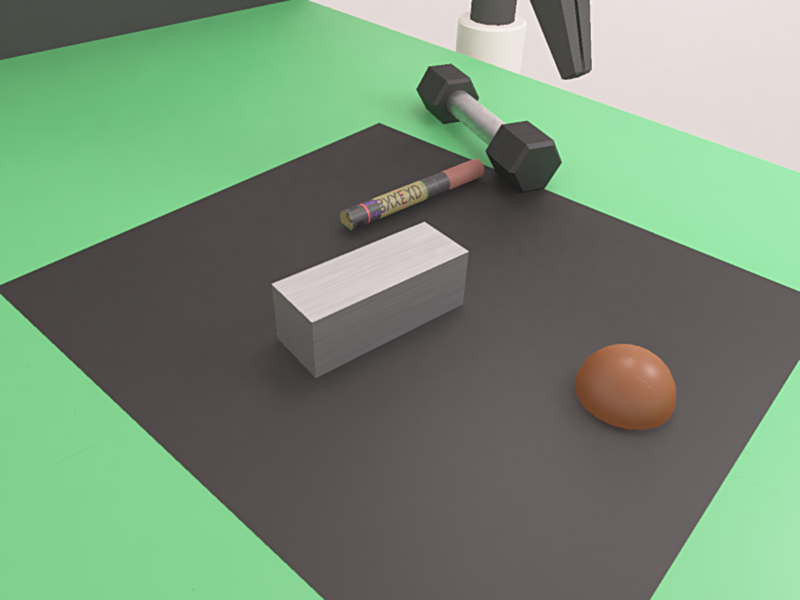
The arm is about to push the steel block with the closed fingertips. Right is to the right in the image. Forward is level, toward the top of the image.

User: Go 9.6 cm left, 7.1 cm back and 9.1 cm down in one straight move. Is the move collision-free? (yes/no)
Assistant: yes
